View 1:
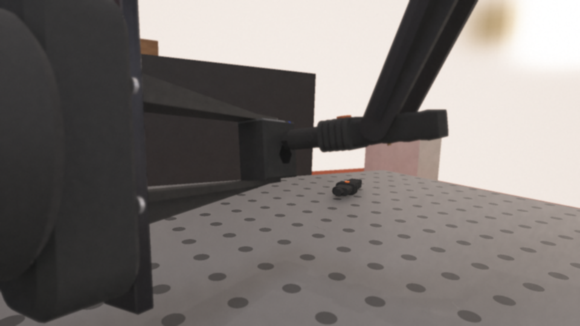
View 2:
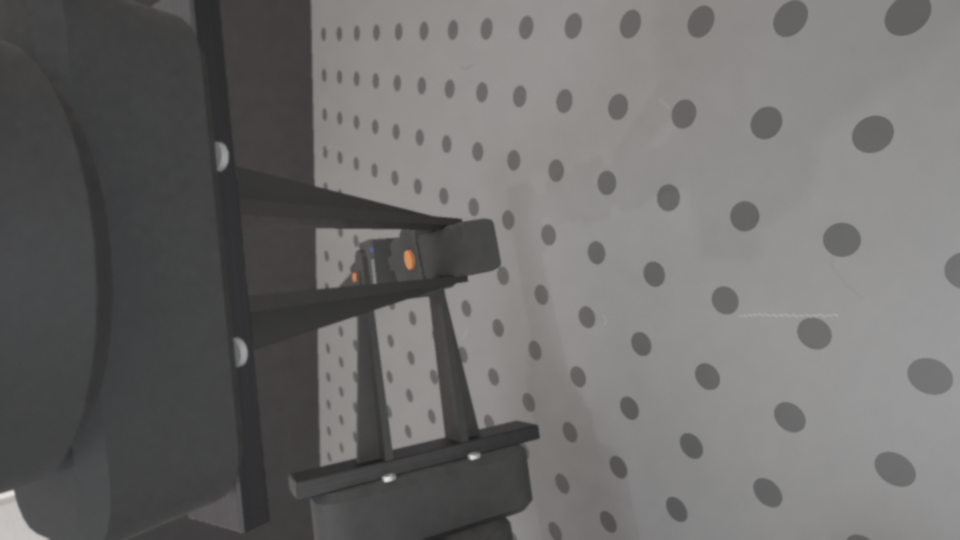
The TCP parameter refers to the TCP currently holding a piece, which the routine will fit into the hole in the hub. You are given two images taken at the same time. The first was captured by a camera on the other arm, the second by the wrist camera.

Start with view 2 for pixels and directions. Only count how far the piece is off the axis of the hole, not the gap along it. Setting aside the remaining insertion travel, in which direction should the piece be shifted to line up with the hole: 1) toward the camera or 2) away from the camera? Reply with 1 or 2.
2
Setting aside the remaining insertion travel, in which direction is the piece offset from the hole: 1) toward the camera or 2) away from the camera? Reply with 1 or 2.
1
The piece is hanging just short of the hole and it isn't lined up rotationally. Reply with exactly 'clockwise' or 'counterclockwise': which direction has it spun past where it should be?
counterclockwise
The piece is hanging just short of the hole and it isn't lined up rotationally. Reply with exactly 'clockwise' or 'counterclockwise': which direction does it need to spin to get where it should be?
clockwise
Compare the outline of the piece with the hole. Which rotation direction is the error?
Counterclockwise
